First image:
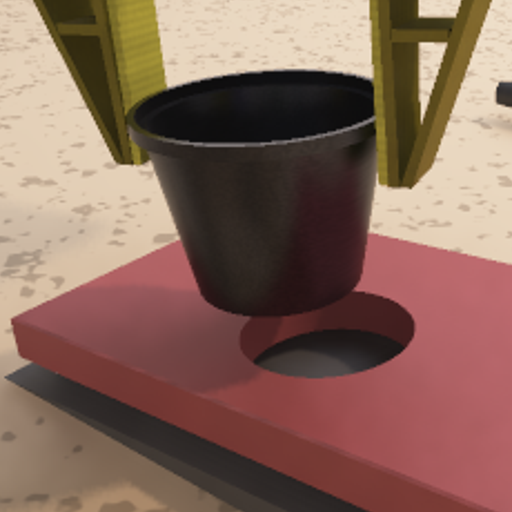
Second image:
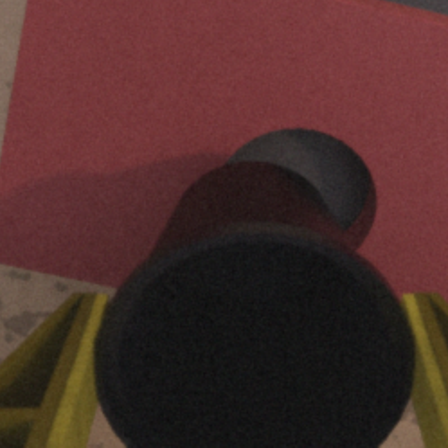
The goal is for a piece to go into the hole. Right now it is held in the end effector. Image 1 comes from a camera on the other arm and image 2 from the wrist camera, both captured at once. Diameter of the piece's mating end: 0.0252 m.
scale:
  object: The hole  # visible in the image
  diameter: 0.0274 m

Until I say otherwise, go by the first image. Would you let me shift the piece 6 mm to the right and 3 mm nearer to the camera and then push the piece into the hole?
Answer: Not yet. Tilt the piece's rear end 2.3 deg further from the camera, pivoting on its leading end. Then make that move, and push it straight in.
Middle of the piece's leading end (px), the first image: (281, 275)
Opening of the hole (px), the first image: (327, 330)
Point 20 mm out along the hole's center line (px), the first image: (317, 210)
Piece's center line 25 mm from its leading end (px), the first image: (265, 120)
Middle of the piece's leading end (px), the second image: (251, 233)
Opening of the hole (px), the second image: (294, 204)
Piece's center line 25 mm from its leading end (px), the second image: (254, 355)
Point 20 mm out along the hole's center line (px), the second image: (302, 278)
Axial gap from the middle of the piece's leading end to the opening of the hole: 9 mm
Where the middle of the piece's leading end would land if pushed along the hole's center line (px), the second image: (251, 205)
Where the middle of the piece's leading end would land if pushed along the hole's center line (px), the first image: (286, 324)

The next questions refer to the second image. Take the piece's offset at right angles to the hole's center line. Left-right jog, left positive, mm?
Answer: -7 mm
